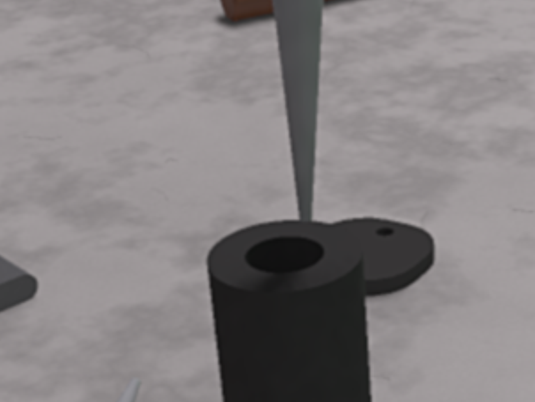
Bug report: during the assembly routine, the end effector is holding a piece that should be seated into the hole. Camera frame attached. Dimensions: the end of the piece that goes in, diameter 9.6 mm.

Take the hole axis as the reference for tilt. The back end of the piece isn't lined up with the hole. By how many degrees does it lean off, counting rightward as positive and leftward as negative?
+2.3°

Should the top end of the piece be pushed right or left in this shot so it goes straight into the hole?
Left.

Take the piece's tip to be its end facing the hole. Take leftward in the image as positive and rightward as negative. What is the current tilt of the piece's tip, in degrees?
2.3°

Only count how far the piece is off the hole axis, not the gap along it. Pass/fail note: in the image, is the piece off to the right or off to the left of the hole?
Off to the right

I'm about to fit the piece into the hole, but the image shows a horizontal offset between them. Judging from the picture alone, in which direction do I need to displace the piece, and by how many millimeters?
Left, 3.5 mm.

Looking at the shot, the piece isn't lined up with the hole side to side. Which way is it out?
Right

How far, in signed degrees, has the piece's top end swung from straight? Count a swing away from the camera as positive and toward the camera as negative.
+2.8°
